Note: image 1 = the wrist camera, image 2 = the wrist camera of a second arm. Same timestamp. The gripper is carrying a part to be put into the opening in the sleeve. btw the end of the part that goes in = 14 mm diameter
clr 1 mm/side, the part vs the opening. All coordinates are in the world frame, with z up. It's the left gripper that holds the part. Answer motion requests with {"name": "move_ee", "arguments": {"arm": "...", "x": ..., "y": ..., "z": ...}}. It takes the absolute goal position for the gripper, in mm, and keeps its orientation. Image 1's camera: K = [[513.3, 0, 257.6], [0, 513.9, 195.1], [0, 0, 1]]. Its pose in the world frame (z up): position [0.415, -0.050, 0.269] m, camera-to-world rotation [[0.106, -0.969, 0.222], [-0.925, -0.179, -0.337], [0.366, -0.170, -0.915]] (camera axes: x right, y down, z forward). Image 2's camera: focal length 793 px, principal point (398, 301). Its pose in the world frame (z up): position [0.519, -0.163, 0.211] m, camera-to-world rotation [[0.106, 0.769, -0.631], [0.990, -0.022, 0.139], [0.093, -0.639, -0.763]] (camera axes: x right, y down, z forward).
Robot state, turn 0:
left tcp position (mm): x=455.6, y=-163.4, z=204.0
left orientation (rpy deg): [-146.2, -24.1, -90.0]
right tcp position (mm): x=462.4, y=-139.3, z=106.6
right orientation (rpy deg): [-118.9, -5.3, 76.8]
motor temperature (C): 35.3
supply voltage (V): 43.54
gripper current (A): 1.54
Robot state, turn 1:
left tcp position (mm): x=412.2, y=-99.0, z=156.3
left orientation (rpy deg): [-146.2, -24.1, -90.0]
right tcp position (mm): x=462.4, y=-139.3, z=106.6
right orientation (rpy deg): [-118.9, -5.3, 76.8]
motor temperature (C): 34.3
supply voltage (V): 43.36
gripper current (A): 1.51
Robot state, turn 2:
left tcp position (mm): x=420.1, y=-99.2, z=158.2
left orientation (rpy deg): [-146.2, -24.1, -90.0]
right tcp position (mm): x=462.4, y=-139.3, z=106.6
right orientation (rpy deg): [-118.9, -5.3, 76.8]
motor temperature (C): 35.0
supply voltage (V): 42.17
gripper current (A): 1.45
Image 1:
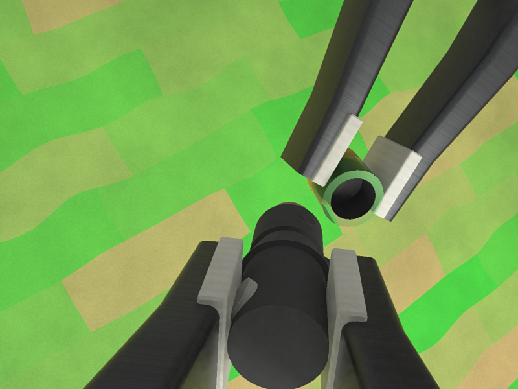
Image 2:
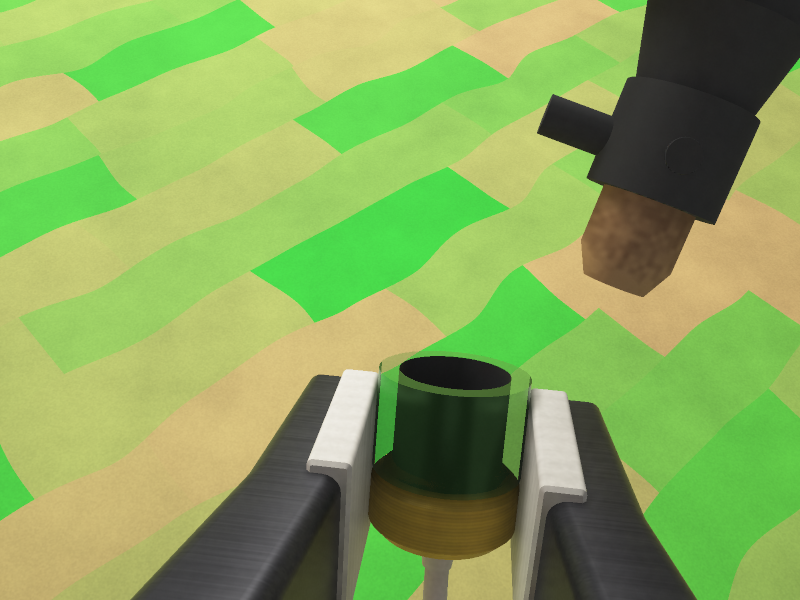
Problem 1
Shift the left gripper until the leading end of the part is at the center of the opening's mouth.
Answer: {"name": "move_ee", "arguments": {"arm": "left", "x": 431.3, "y": -124.4, "z": 153.0}}
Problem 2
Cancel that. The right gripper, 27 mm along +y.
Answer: {"name": "move_ee", "arguments": {"arm": "right", "x": 462.4, "y": -112.3, "z": 106.6}}
